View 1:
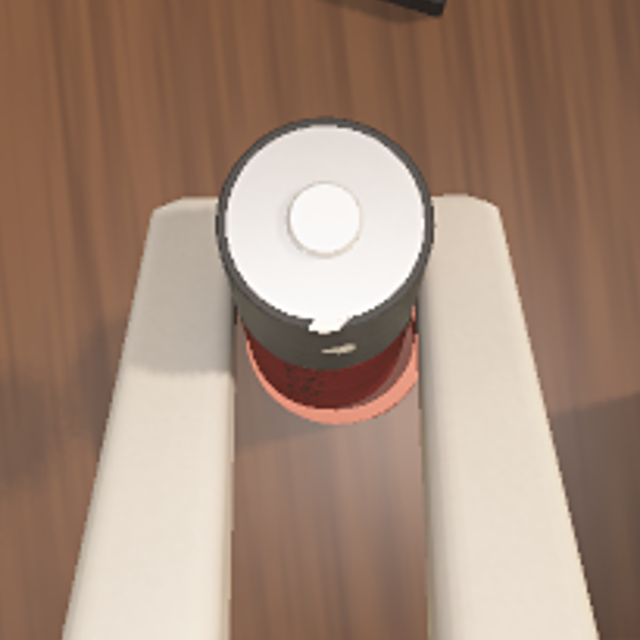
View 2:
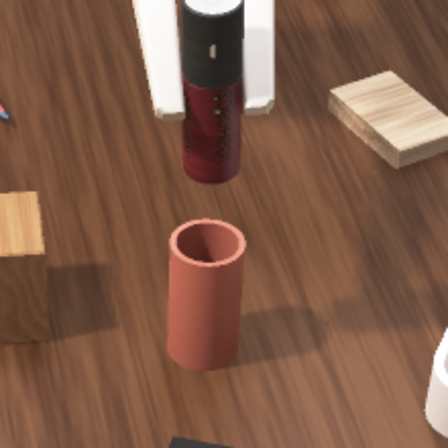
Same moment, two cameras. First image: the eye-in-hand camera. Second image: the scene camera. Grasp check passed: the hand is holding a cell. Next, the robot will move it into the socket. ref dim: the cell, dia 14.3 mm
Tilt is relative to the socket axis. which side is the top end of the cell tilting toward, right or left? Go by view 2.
left
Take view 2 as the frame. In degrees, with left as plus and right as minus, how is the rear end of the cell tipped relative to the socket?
+2°
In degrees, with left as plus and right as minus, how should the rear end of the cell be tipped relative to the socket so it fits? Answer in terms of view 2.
-2°
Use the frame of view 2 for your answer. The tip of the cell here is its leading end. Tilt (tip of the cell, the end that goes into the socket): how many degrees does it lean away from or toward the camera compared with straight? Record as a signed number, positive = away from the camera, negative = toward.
6°
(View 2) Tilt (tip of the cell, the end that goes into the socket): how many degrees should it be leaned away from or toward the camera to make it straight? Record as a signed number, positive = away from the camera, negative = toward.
-6°
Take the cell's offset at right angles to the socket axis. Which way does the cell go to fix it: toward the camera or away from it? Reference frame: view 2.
Toward the camera, 1 mm.
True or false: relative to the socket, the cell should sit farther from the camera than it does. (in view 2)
False
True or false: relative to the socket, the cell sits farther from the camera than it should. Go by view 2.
True
